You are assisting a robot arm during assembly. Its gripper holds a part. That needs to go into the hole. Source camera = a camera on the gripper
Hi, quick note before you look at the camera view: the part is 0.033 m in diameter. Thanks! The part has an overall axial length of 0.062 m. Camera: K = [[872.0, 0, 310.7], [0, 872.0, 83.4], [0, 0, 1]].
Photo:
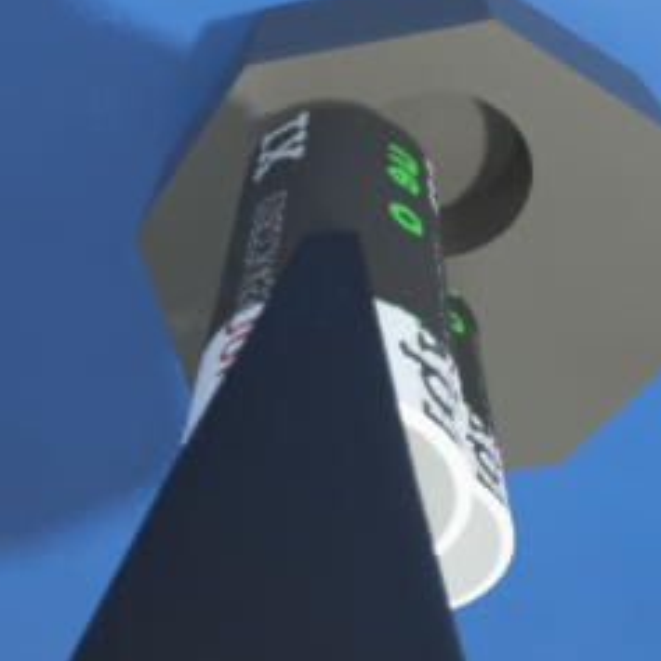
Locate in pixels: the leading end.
(339, 190)
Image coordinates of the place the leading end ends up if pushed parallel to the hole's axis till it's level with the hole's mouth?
(339, 180)
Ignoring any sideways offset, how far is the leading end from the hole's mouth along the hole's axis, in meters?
0.0035 m
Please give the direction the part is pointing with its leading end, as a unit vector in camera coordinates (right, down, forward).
[0.06, -0.45, 0.89]
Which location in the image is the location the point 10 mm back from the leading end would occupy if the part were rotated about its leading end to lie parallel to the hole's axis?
(338, 222)
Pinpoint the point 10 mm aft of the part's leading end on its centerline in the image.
(337, 224)
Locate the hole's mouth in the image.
(435, 178)
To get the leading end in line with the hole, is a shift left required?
No
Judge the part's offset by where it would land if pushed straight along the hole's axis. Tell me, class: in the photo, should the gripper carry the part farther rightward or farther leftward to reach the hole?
It should carry it farther rightward.
